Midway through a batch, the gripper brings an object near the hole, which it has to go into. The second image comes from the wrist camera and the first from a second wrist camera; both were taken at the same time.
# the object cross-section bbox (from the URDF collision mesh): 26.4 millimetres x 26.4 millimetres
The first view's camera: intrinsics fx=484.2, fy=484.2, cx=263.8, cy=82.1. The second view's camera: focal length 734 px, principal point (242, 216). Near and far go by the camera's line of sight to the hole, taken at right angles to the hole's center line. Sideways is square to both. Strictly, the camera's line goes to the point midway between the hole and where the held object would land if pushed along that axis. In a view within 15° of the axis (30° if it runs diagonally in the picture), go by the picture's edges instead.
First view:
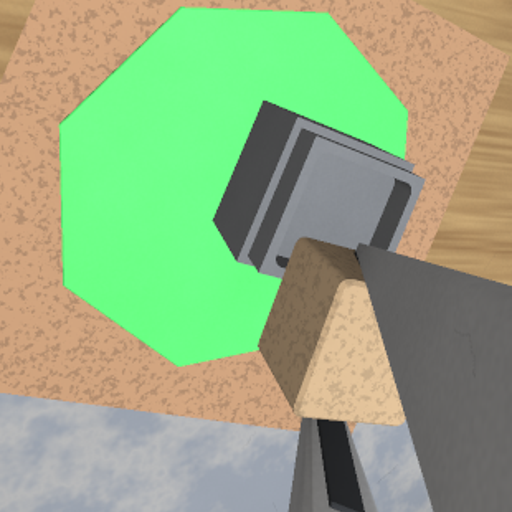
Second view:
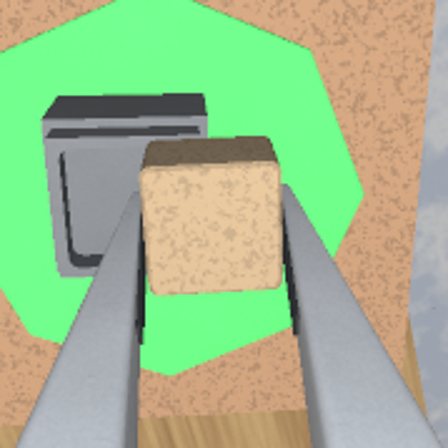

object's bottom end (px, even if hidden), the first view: (325, 301)
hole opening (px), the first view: (346, 223)
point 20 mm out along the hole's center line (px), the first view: (399, 266)
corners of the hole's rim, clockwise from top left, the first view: (321, 149), (414, 185), (370, 291), (272, 265)
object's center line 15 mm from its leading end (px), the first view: (361, 341)
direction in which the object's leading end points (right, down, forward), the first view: [-0.35, -0.11, 0.93]
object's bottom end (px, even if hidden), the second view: (211, 196)
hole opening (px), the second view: (127, 208)
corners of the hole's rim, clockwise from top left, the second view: (57, 149), (188, 146), (192, 263), (69, 268)
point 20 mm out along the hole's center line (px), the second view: (121, 246)
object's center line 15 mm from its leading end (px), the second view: (212, 222)
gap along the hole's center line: 0.7 mm
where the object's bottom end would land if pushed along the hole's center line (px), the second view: (211, 195)
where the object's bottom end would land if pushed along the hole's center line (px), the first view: (324, 299)
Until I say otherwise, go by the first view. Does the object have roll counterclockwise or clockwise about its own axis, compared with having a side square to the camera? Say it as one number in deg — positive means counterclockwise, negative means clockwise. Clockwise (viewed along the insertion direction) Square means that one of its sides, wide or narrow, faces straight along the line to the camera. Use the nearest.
29
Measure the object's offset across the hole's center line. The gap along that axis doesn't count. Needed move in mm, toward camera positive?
9.5 mm
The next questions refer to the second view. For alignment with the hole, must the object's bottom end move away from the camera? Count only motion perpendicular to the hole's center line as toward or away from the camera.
yes
